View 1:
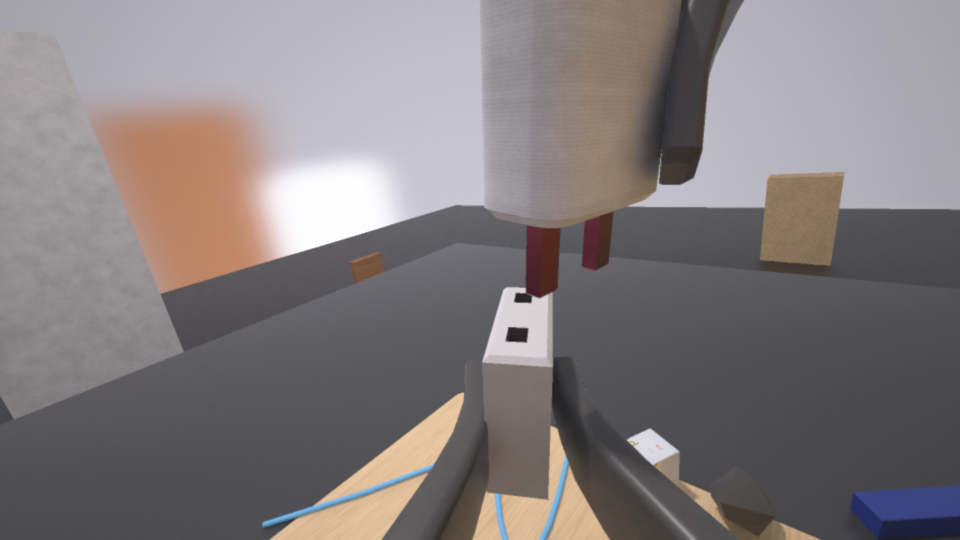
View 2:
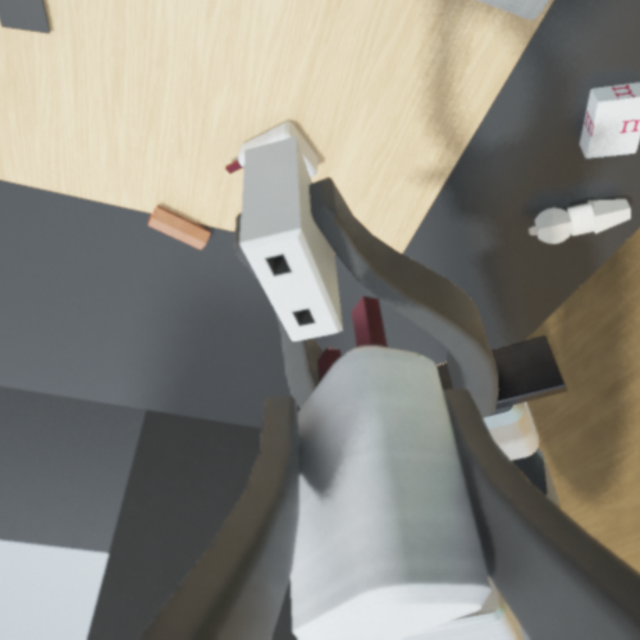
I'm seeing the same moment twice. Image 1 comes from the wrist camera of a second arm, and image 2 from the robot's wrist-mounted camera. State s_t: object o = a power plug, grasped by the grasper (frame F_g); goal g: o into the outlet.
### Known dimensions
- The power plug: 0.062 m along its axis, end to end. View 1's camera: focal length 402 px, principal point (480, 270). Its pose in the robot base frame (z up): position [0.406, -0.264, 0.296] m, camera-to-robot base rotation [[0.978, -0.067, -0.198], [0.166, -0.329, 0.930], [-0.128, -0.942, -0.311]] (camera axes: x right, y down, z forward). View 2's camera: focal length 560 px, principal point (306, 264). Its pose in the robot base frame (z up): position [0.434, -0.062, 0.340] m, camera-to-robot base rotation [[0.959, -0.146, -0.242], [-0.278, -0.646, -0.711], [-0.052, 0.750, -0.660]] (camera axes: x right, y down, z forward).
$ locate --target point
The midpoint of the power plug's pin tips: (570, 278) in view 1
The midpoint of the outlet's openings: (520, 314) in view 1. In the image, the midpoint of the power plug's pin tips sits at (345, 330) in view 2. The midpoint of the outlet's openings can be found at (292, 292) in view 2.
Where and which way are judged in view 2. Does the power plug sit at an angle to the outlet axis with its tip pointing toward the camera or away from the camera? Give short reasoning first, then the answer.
Tip at (345, 330)
50 mm back along its center line: (375, 554)
If it were straight, that would be at (370, 552)
The difference has a component of 2.3 px away from the camera
At about 1.62 px/mm, that's 2.3 / 1.62 = 1.4 mm
Its back end leans asin(1.4 / 50) = 2° that way, so its tip points toward the camera
=> toward
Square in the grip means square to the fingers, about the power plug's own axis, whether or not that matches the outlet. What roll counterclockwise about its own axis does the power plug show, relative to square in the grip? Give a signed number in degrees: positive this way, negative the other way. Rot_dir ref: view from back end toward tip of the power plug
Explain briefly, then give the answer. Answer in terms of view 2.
Across its tip, its midline runs from (338, 328) to (353, 331)
Square in the fingers, that would run from (337, 330) to (353, 329)
So it's rolled about 23° clockwise
=> -23
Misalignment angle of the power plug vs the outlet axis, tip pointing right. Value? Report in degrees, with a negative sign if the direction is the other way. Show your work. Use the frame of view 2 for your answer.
Tip at (345, 330)
50 mm back along its center line: (375, 554)
If it were straight, that would be at (370, 552)
The difference has a component of 4.5 px right
At about 5.44 px/mm, that's 4.5 / 5.44 = 0.8 mm
Its back end leans asin(0.8 / 50) = 1° that way, so its tip points left
=> -1
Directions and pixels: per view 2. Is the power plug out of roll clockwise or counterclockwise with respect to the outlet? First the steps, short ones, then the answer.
Across its tip, its midline runs from (338, 328) to (353, 331)
Matched to the outlet, that would run from (337, 331) to (353, 328)
So it's rolled about 37° clockwise
=> clockwise
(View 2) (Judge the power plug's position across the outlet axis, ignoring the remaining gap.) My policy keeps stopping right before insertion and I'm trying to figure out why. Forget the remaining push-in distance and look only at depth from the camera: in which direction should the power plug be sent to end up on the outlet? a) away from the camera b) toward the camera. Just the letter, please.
b
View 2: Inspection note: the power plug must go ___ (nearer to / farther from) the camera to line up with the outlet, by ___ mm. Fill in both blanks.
Nearer to, 1.4 mm
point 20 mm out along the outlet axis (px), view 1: (520, 240)
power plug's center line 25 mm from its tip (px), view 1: (576, 172)
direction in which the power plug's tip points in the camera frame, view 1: [0.03, 0.93, 0.36]
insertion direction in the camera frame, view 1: [0.03, 0.94, 0.33]
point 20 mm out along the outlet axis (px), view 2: (294, 358)
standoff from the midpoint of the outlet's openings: 11.9 mm
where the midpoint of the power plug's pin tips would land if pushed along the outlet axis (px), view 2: (341, 292)
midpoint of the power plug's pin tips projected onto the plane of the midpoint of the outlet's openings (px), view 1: (568, 323)
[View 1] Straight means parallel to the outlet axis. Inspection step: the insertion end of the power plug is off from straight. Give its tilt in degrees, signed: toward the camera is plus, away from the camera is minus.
-2°
